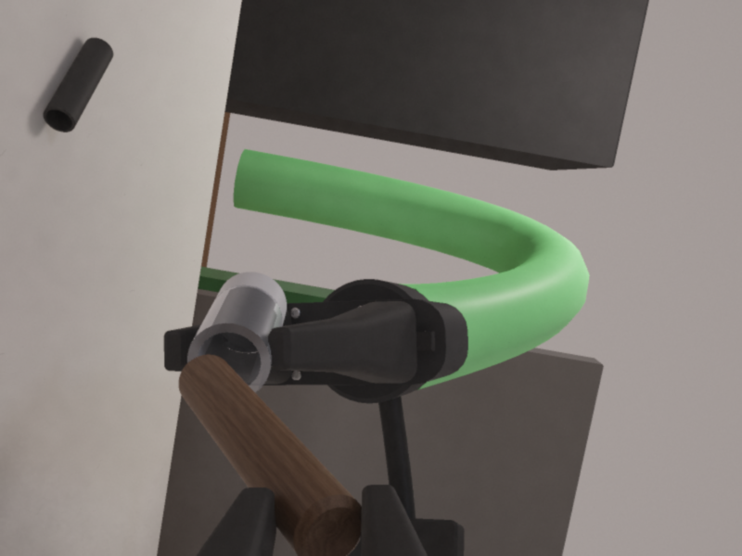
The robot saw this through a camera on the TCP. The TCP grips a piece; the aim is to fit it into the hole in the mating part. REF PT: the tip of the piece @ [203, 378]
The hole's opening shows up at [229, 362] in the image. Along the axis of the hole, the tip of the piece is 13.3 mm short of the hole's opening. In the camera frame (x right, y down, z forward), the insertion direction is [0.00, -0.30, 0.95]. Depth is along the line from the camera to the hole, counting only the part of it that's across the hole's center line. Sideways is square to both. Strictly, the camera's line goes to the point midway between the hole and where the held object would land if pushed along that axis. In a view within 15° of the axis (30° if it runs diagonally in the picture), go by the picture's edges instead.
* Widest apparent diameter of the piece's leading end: 43 px
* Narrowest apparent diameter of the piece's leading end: 37 px
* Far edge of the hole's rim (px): [217, 388]
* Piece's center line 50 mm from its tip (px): [256, 442]
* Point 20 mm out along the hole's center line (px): [218, 387]
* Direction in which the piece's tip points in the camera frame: [-0.46, -0.25, 0.85]
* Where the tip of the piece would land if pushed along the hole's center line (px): [211, 361]
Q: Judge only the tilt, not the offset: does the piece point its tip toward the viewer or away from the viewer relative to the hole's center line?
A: Away
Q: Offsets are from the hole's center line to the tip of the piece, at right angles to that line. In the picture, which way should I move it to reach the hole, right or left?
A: right
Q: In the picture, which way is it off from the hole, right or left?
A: left
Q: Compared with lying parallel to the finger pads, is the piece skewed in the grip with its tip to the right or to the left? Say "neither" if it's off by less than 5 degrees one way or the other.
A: Left
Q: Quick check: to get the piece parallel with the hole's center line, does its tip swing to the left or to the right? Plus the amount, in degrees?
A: Right, 24 degrees
